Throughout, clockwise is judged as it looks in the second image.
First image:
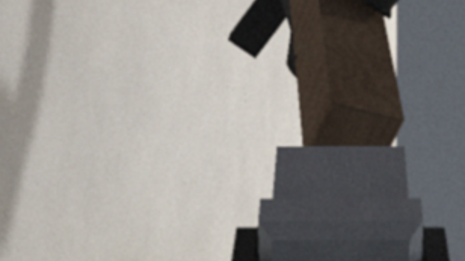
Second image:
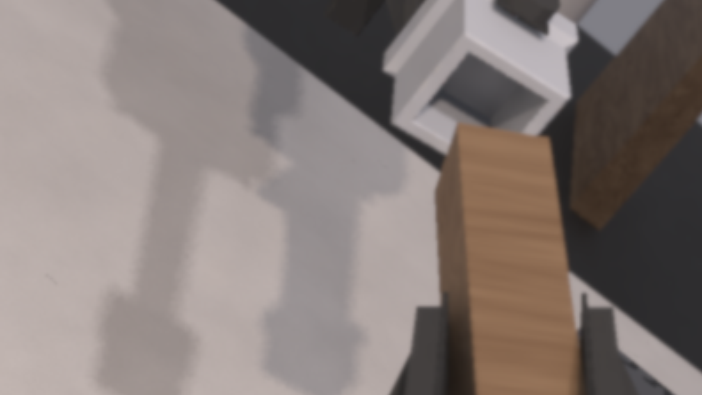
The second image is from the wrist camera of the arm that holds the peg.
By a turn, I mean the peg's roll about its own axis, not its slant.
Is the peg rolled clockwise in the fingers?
Yes
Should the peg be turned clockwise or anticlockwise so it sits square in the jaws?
Anticlockwise
